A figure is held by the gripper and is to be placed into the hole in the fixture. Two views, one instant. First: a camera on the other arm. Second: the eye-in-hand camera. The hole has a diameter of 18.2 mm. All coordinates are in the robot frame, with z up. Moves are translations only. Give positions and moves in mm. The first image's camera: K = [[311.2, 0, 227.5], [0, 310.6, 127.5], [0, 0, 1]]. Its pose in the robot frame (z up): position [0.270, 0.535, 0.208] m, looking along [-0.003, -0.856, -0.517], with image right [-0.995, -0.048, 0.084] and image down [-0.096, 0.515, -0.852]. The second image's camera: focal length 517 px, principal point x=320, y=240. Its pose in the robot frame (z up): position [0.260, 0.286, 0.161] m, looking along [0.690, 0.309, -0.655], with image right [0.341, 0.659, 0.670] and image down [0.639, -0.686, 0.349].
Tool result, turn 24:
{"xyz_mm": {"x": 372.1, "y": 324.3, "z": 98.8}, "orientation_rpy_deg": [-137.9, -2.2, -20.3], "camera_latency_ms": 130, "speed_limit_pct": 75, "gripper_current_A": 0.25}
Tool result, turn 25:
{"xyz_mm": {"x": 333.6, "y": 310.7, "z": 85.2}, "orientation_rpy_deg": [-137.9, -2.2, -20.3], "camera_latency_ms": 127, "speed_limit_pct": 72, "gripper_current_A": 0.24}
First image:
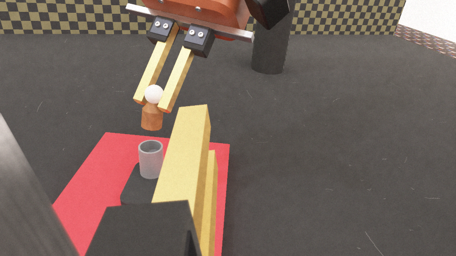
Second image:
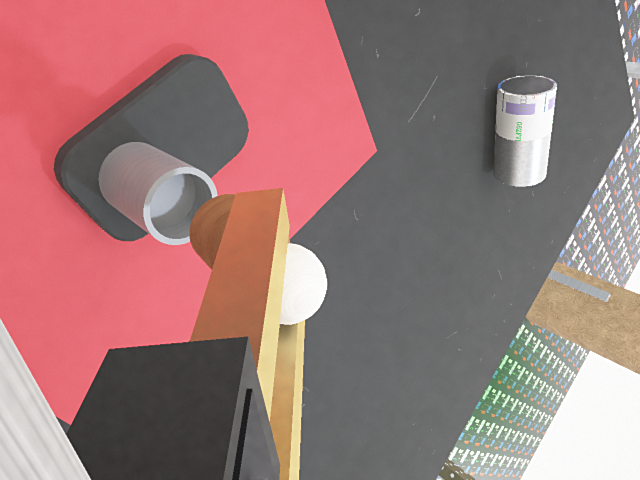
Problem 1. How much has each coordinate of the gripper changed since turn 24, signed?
{"x": -38.5, "y": -13.6, "z": -13.6}
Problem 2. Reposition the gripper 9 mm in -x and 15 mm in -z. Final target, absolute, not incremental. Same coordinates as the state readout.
{"x": 324.6, "y": 310.7, "z": 70.2}
